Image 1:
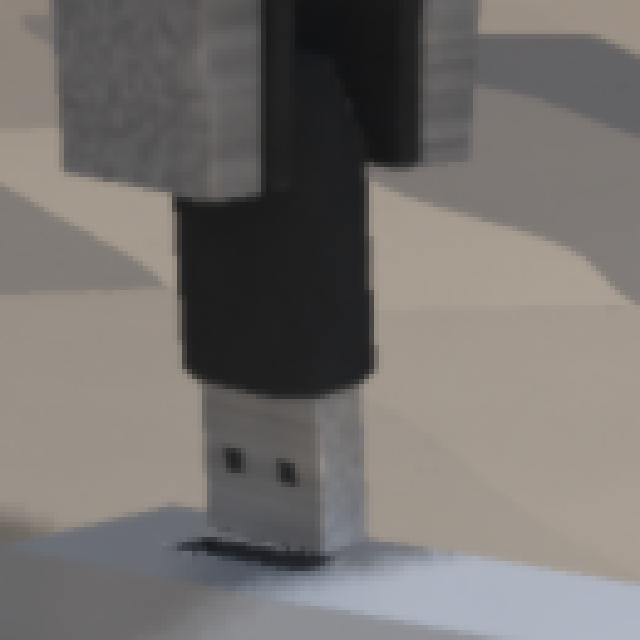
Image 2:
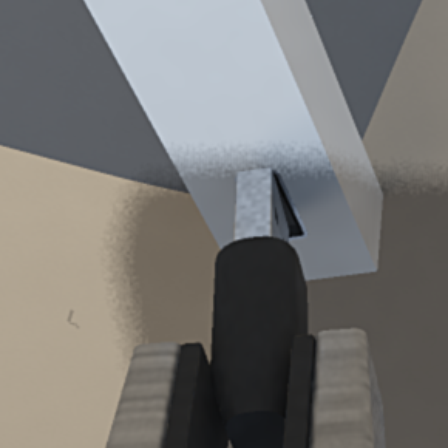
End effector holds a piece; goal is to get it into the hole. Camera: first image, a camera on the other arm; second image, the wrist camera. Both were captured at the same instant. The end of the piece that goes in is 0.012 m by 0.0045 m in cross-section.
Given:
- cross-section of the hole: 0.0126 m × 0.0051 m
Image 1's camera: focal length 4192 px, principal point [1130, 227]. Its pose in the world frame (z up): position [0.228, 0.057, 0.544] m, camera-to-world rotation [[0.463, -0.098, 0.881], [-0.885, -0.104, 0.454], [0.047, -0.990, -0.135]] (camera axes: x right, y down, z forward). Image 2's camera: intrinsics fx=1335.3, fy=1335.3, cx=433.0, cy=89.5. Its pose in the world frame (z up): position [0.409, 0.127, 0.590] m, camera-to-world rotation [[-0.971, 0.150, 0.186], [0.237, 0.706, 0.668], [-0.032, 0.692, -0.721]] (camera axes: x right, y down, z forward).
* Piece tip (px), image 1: [287, 534]
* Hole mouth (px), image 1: [253, 554]
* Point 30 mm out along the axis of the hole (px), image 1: [261, 141]
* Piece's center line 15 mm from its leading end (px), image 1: [277, 333]
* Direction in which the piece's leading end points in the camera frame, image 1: [0.00, 0.97, 0.25]
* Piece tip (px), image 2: [263, 201]
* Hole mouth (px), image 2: [272, 207]
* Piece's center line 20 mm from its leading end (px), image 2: [261, 326]
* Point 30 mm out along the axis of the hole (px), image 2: [240, 408]
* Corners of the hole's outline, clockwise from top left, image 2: [237, 177], [275, 171], [305, 235], [268, 240]
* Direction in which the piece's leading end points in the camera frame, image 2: [-0.09, -0.66, 0.75]
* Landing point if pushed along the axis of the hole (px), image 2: [265, 190]
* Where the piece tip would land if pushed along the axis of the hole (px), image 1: [287, 560]

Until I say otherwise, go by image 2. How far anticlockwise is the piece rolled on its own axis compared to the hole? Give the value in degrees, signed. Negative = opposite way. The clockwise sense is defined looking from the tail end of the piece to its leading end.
-7

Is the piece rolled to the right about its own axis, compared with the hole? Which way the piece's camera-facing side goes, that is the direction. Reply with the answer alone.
Yes

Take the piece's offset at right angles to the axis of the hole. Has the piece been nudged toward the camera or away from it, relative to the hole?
Toward it

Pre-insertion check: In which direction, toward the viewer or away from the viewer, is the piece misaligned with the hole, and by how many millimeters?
Toward the viewer, 3 mm

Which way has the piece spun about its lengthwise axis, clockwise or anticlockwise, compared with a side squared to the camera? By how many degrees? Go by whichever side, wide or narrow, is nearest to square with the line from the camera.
12° anticlockwise

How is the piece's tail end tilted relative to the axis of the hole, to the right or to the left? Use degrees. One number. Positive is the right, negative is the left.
+6

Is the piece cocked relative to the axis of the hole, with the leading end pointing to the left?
Yes

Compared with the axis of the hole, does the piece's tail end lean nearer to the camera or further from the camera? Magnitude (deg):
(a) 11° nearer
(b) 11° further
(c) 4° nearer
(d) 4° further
c

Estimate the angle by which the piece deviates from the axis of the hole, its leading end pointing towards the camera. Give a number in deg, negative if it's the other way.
-4

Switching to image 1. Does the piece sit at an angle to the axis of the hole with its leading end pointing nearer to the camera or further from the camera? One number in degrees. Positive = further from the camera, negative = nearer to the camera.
+6

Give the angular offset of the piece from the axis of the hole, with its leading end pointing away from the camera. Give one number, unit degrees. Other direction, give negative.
+6
